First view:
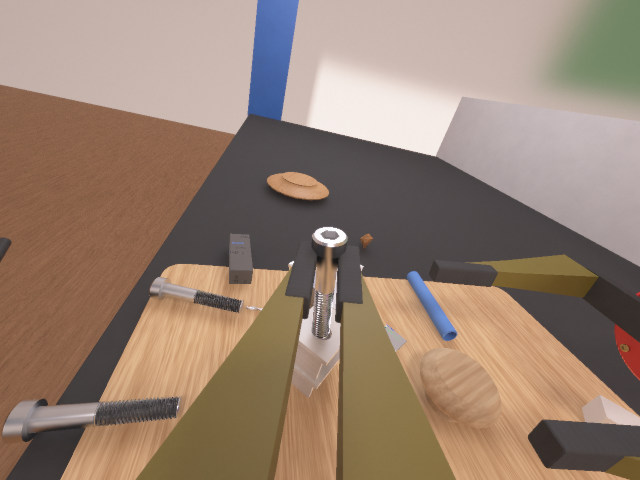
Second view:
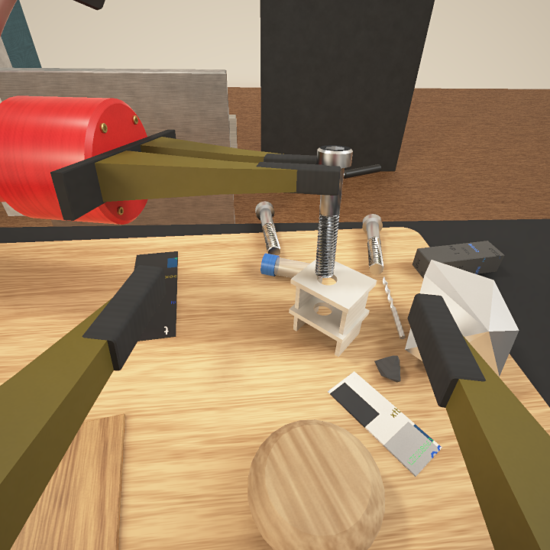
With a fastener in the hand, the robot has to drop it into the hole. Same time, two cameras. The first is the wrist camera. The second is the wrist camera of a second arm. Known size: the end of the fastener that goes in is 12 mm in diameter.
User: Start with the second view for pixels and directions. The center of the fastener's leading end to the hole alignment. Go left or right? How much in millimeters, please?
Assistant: 2 mm right

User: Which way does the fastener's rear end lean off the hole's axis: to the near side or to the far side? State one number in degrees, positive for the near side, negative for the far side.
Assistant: -9

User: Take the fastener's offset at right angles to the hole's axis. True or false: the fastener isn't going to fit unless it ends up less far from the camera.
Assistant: True

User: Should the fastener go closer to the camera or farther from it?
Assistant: Closer

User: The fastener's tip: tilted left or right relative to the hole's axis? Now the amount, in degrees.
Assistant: 2° right

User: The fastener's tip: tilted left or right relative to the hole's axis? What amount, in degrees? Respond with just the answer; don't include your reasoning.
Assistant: 2° right
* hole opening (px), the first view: (322, 332)
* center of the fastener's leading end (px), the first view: (320, 332)
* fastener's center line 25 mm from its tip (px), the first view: (323, 305)
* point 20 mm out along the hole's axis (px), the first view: (330, 311)
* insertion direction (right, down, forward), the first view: [-0.23, 0.84, 0.50]
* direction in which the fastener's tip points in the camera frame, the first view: [-0.07, 0.85, 0.53]
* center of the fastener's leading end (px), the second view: (324, 273)
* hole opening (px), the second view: (327, 278)
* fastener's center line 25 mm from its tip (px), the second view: (327, 237)
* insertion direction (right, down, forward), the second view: [-0.02, 0.78, 0.63]
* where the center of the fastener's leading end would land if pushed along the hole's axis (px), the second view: (323, 276)
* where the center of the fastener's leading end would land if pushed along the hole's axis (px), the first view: (319, 334)
